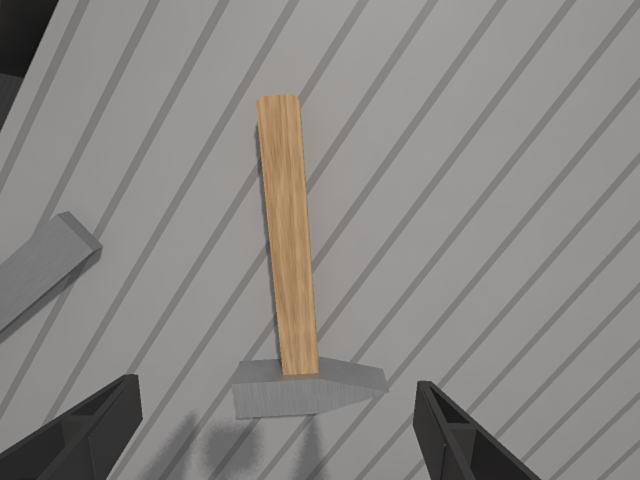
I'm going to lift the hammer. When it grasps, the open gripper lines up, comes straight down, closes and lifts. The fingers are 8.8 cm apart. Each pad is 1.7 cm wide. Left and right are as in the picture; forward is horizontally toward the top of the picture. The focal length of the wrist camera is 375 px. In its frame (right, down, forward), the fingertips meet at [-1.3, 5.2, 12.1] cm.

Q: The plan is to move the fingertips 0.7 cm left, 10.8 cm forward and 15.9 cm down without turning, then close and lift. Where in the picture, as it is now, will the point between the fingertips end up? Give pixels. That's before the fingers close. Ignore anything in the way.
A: [286, 97]

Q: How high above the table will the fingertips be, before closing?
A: 1.0 cm

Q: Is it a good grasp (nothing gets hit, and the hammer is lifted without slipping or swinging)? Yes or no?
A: No

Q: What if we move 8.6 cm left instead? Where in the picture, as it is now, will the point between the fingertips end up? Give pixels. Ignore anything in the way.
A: [10, 401]

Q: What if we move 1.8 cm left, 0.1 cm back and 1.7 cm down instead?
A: [233, 371]

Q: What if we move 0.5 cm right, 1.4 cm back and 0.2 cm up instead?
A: [295, 440]
